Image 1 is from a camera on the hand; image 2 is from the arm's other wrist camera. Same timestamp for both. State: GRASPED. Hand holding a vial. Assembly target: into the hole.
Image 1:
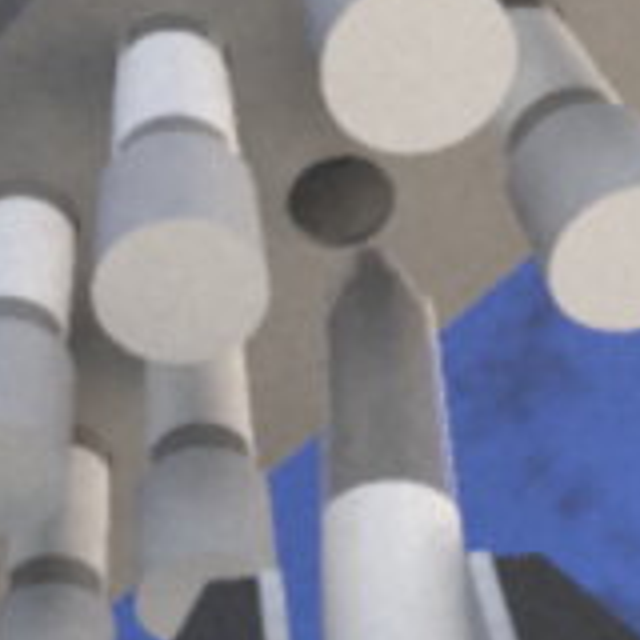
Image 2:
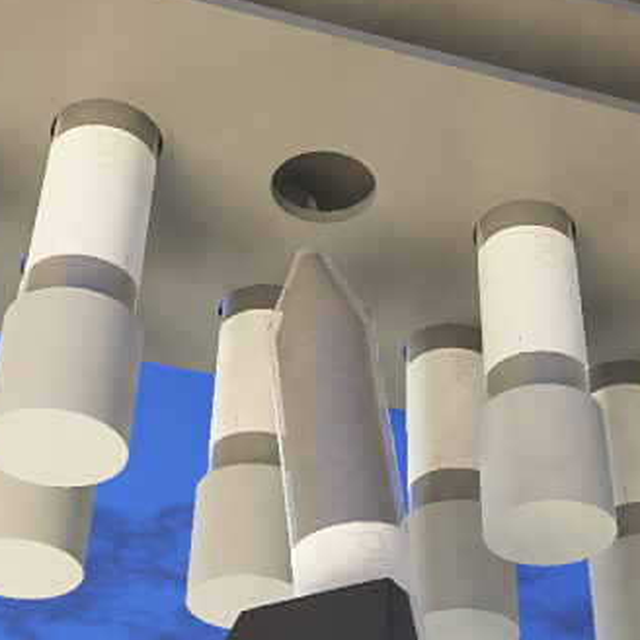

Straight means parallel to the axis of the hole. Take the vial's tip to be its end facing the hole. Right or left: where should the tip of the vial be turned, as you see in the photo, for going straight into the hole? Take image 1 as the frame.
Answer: left
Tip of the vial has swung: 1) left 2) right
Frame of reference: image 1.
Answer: 2
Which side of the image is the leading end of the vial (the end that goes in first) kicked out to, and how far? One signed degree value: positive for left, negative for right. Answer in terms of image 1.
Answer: -7°
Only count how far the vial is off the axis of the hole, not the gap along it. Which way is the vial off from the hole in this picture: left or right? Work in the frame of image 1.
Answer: right
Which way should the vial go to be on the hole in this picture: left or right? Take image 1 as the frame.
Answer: left
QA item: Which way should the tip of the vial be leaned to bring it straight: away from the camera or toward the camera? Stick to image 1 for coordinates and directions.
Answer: The tip should be leaned 5° away from the camera.
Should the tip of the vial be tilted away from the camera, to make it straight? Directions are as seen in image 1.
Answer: Yes
